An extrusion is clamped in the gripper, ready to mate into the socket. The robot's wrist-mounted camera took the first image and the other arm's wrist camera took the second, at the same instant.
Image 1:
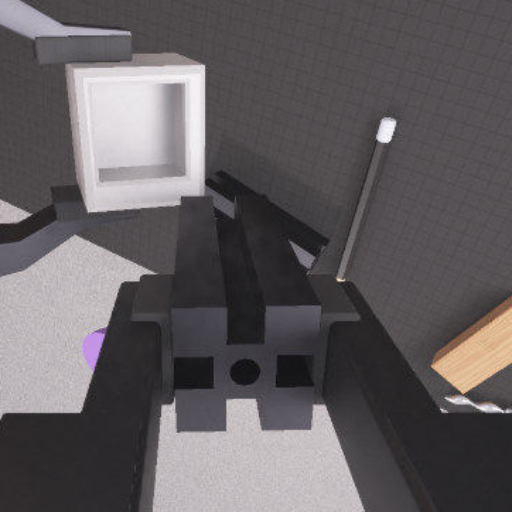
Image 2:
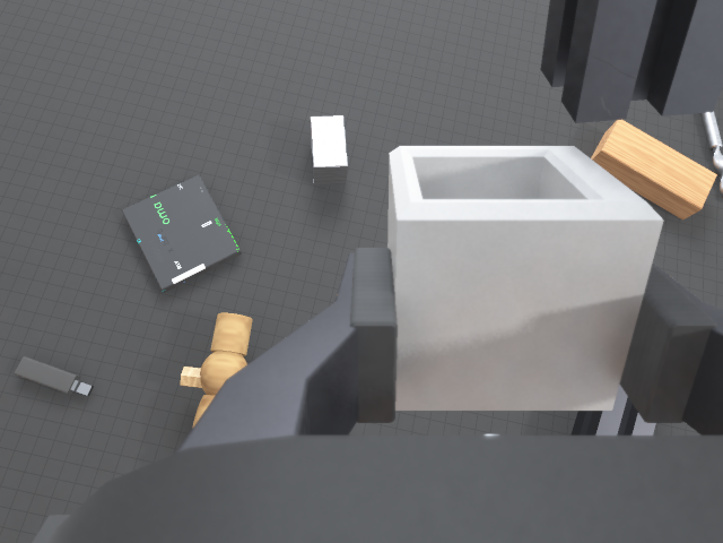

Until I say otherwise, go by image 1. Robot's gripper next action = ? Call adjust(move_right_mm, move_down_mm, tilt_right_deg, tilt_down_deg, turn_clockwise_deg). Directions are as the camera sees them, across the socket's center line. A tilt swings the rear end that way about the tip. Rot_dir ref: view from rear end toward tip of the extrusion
adjust(-25.9, -34.8, 15, 5, 1)
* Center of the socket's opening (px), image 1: [142, 134]
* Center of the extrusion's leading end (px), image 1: [223, 236]
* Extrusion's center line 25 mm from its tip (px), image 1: [226, 258]
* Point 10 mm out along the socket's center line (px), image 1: [147, 140]
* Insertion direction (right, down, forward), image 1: [-0.26, -0.50, 0.83]
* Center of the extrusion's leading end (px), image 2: [619, 89]
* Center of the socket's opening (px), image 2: [492, 171]
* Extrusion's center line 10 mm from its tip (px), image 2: [629, 47]
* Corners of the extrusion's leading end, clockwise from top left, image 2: [540, 69], [656, 59], [713, 112], [575, 123]
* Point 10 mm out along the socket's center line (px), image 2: [497, 122]
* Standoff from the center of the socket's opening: 12 mm
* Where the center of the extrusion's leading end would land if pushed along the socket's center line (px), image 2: [608, 139]
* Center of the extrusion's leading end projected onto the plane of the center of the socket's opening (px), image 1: [213, 225]
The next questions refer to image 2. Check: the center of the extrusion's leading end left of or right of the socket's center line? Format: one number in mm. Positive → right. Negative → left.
24
